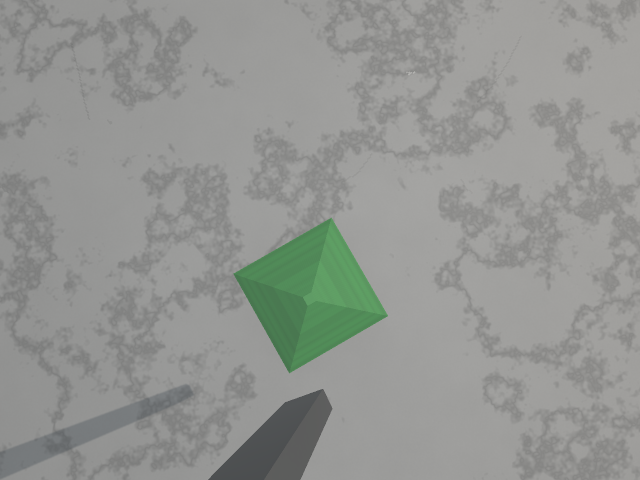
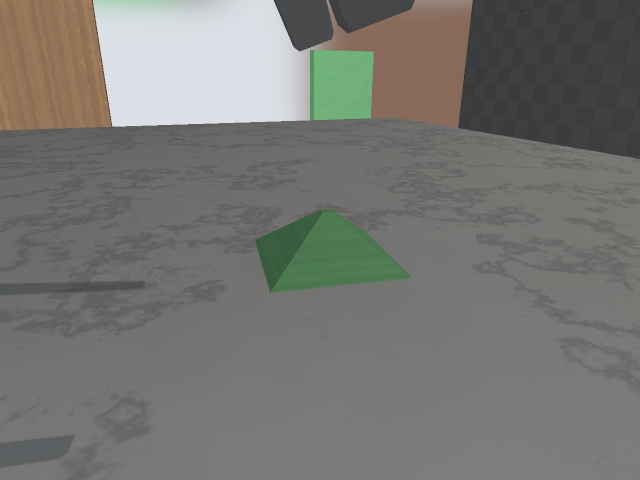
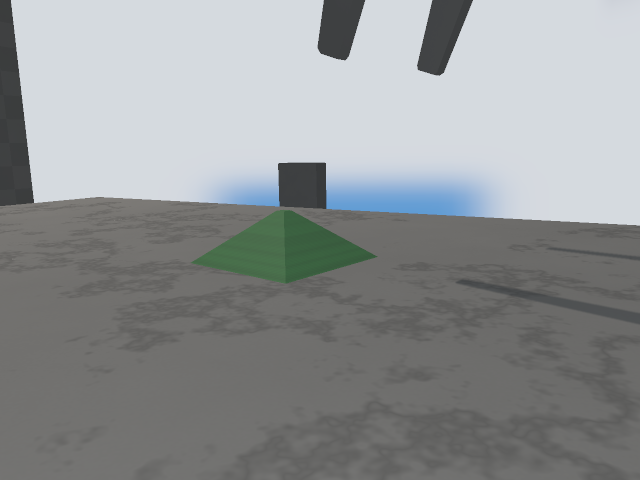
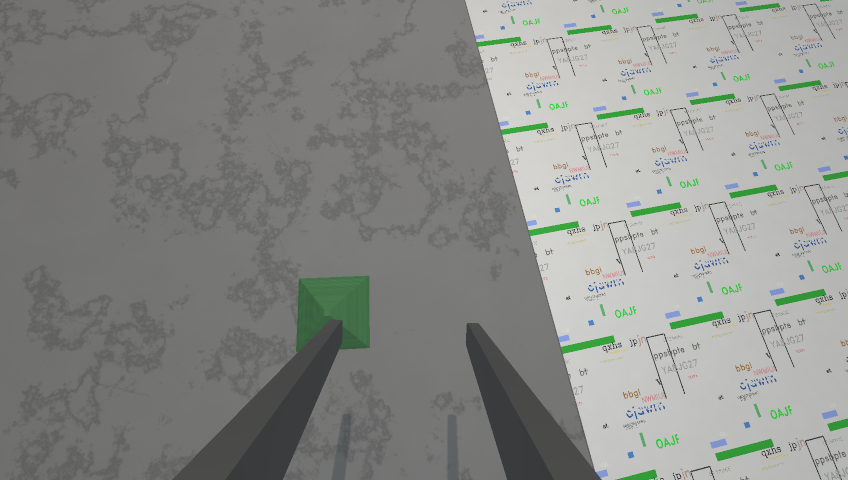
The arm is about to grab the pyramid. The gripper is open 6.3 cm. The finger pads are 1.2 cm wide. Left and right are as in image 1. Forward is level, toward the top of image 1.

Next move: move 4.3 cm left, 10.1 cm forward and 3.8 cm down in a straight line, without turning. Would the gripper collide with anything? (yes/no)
no
